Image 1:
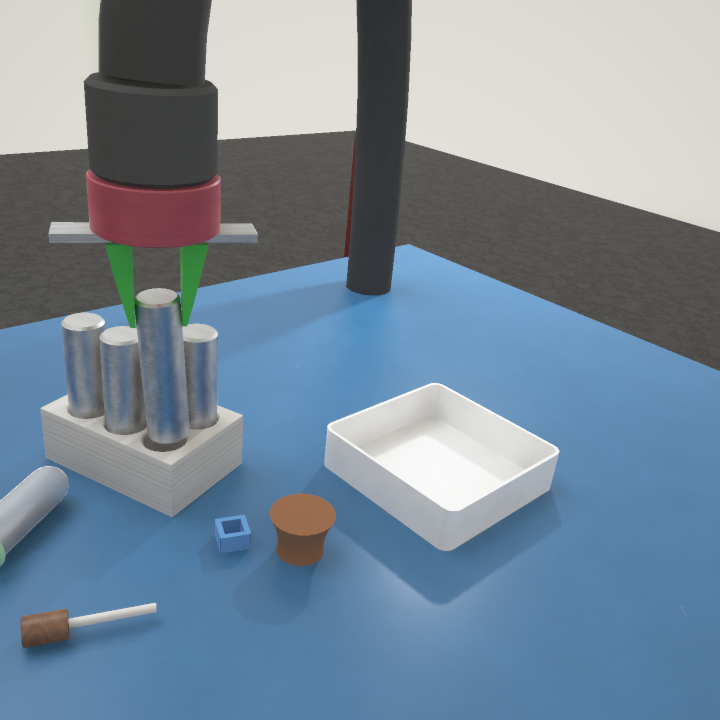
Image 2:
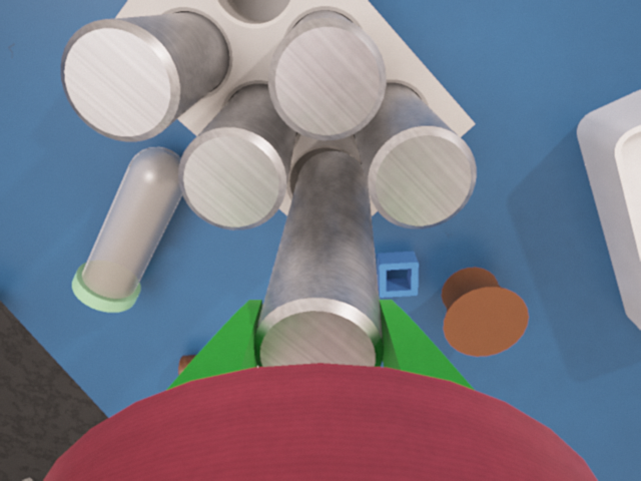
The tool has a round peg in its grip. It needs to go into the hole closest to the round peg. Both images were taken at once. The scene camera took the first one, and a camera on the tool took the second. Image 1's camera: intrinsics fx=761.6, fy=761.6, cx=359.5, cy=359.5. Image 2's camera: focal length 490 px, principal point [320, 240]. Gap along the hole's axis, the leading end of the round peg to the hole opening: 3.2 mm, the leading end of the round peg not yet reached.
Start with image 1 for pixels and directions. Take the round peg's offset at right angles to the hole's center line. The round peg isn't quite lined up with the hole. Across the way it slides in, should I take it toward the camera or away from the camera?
toward
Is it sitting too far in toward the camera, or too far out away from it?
Too far out away from it
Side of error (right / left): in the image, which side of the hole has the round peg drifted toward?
Right
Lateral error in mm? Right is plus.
3.0 mm
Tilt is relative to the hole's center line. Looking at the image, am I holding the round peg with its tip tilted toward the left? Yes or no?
No
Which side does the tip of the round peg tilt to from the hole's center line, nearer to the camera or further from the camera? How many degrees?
Further, 1°
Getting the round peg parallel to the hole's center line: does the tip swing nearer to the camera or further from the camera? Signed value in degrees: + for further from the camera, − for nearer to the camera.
-1
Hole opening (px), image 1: [164, 438]
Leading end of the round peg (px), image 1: [168, 433]
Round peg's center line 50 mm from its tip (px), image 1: [163, 371]
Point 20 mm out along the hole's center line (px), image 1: [163, 414]
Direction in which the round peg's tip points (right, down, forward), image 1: [-0.05, 0.88, 0.48]
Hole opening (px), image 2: [325, 183]
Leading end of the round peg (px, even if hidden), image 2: [332, 183]
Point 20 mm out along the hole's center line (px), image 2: [325, 201]
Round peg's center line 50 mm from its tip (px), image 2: [327, 241]
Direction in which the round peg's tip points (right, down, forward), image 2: [0.05, -0.46, 0.89]
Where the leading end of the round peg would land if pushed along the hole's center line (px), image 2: [332, 181]
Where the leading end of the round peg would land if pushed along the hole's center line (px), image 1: [169, 437]
